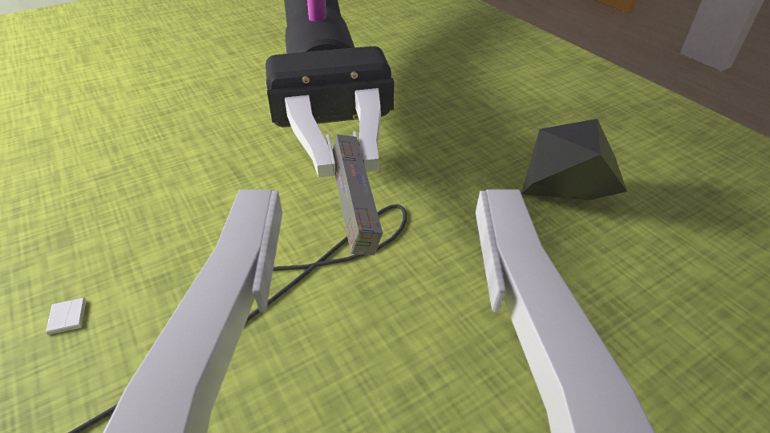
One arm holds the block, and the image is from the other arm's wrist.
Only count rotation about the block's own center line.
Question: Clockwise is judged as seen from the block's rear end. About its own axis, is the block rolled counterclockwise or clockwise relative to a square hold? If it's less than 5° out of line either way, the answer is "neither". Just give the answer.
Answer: counterclockwise
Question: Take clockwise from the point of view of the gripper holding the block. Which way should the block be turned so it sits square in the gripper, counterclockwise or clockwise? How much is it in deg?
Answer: 16° clockwise
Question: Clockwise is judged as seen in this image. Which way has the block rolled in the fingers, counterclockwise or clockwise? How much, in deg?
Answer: 16° clockwise
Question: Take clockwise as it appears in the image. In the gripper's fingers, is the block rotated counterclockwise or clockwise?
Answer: clockwise
